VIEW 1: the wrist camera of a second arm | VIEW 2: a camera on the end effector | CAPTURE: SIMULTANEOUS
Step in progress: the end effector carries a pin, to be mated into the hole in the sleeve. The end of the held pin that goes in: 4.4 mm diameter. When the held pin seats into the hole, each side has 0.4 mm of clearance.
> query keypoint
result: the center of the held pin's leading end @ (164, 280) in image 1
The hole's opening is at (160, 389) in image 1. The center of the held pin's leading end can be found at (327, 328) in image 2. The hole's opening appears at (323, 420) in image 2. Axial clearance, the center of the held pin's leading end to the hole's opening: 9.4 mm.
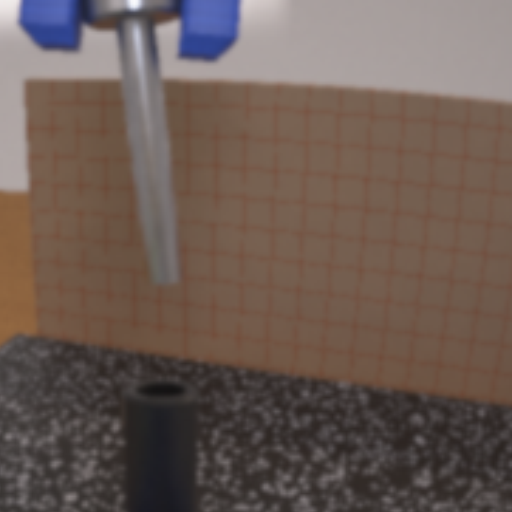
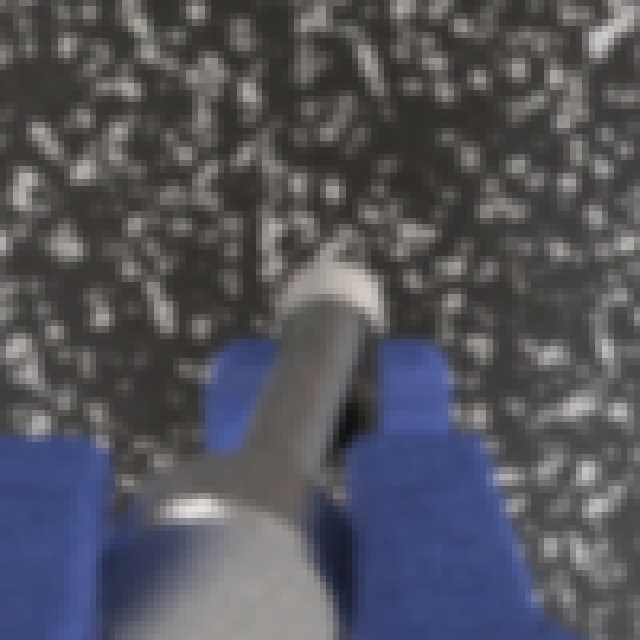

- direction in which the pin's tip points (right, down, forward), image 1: [0.11, 0.97, 0.21]
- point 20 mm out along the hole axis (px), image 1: (160, 191)
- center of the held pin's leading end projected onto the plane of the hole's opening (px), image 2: (330, 277)
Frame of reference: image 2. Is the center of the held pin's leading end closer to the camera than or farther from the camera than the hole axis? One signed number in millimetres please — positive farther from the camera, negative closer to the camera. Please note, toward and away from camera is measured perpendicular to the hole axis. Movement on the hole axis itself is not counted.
-11
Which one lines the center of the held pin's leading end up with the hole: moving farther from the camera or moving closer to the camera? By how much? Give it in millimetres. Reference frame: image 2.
11 mm farther
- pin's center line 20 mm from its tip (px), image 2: (274, 468)
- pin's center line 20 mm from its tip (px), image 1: (144, 103)
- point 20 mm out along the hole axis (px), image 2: (313, 560)
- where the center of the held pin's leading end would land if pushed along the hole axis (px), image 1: (164, 360)
